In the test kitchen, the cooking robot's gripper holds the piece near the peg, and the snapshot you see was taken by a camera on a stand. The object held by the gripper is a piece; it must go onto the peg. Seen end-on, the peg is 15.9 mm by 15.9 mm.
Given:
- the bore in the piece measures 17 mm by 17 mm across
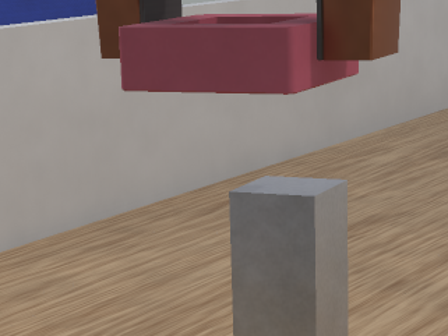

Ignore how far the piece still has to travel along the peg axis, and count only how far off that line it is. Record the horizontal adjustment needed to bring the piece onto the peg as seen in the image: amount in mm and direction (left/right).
7 mm right
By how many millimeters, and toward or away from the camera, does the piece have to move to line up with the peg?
10 mm away from the camera.
